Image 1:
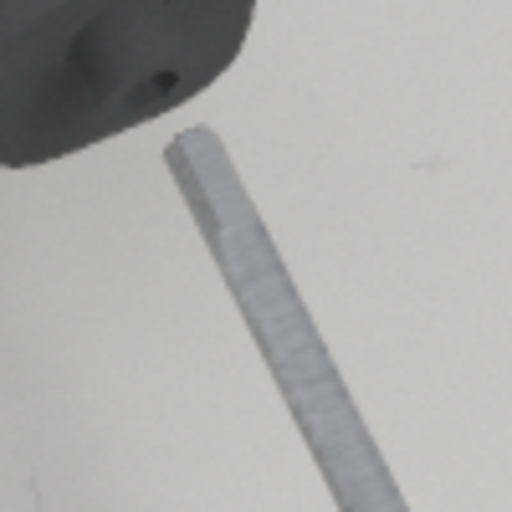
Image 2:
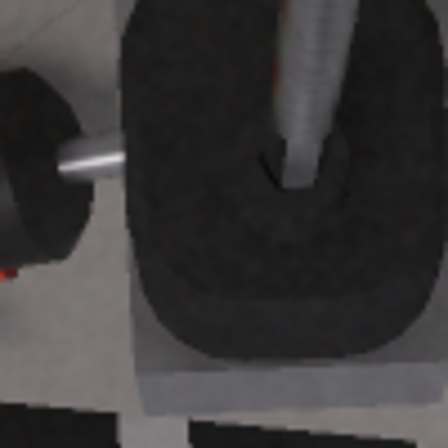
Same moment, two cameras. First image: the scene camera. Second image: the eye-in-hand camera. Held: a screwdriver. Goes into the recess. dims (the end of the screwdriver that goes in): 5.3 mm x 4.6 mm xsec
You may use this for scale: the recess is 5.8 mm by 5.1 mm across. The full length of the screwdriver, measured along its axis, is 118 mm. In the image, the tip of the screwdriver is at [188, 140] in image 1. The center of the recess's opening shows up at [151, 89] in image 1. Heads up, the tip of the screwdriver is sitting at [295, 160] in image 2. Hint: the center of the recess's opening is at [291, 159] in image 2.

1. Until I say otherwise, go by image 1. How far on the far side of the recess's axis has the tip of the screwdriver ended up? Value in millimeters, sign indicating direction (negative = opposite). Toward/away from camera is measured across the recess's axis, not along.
-2.7
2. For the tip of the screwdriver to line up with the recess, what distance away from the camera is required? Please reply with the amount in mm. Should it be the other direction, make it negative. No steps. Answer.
2.7
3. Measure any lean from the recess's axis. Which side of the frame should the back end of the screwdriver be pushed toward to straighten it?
Right
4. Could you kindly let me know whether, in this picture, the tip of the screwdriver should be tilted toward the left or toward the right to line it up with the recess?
The tip should be tilted toward the left.
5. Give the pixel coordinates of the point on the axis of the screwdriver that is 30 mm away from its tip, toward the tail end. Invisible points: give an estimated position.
[334, 431]
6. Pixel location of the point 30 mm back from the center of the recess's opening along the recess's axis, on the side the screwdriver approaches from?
[311, 370]
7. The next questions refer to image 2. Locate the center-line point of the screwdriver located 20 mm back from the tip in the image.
[311, 53]
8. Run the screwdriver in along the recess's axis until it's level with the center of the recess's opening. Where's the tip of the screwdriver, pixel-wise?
[295, 191]
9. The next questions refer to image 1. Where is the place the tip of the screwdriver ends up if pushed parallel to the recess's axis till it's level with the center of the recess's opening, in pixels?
[150, 75]
